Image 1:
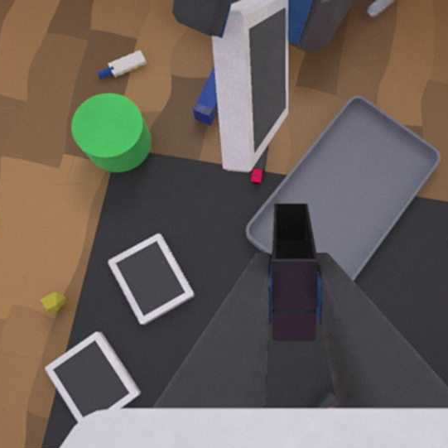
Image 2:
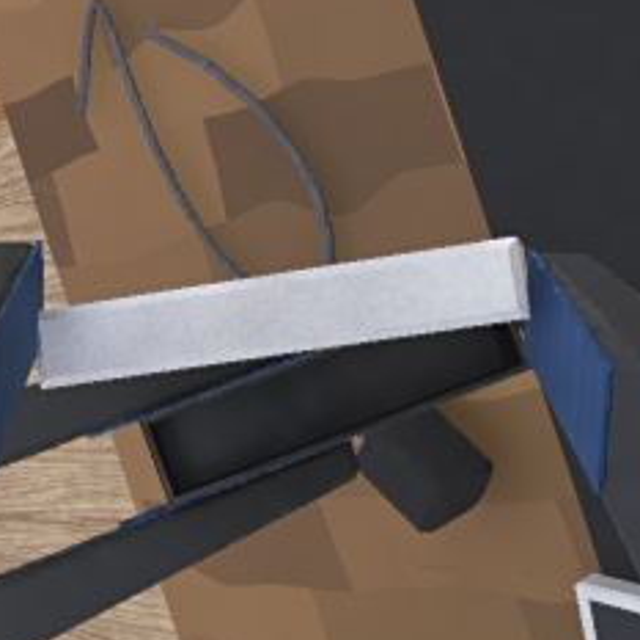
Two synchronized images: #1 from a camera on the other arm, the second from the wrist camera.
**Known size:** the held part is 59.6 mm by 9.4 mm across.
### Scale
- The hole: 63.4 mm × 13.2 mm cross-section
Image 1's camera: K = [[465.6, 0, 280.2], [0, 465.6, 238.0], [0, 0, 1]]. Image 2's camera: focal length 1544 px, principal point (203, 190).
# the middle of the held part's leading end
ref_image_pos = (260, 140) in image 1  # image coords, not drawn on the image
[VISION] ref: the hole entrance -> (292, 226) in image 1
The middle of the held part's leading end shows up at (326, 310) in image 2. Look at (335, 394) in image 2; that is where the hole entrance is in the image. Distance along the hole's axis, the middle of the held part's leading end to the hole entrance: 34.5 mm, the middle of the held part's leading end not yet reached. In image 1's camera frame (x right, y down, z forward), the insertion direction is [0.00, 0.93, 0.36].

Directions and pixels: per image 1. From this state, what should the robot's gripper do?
Tilt the held part's rear end 11.5 deg away from the camera, pivoting on its leading end. Roll it 12.6 deg counterclockwise, as seen from its rear end. Move the held part 12.6 mm right and 1.6 mm toward the camera. Then push it straight in.

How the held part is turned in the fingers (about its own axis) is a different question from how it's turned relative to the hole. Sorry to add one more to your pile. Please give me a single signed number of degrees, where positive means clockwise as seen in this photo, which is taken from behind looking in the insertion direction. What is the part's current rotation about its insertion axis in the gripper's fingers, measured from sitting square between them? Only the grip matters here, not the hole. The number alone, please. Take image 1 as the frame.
-9.9

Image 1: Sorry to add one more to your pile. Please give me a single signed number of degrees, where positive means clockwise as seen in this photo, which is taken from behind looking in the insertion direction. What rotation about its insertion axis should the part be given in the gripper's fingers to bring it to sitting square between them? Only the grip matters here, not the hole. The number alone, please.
9.9
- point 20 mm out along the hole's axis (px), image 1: (293, 178)
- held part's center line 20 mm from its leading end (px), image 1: (258, 86)
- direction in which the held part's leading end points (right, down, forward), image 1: [0.01, 0.84, 0.54]
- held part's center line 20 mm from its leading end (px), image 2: (306, 312)
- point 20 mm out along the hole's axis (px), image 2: (342, 394)
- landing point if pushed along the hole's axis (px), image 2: (316, 320)
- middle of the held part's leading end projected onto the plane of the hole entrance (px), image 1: (261, 225)
